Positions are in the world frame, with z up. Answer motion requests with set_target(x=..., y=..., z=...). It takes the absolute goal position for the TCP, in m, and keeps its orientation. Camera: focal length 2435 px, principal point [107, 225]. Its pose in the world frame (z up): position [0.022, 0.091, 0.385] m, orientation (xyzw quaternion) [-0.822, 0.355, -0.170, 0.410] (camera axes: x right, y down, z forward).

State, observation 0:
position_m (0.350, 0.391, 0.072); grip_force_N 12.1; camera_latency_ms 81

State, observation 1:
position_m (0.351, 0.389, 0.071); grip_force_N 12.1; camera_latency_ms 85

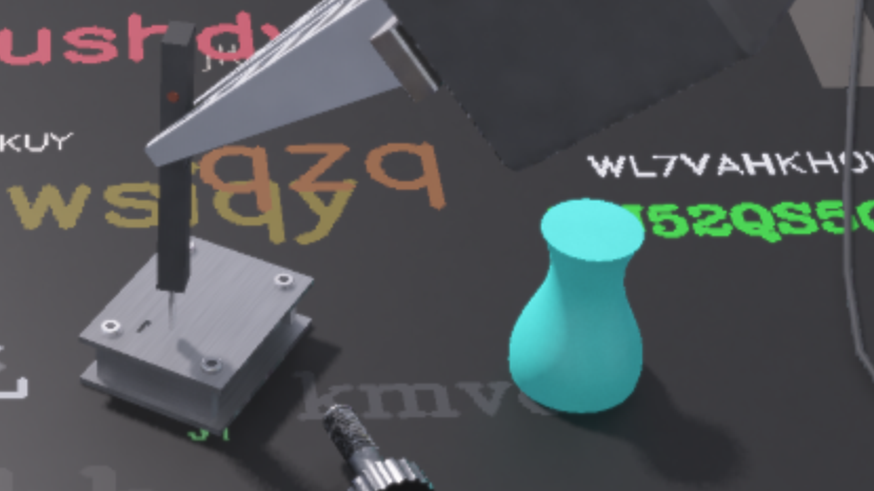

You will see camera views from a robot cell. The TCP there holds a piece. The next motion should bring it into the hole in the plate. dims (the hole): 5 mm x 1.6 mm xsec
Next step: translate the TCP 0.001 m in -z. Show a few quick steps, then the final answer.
Now at (0.351, 0.389, 0.071)
Move by (0.000, 0.000, -0.001)
x: 0.351 + 0.000 = 0.351
y: 0.389 + 0.000 = 0.389
z: 0.071 - 0.001 = 0.070
Answer: set_target(x=0.351, y=0.389, z=0.070)
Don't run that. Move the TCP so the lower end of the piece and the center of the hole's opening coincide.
set_target(x=0.349, y=0.397, z=0.068)
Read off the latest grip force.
12.1 N
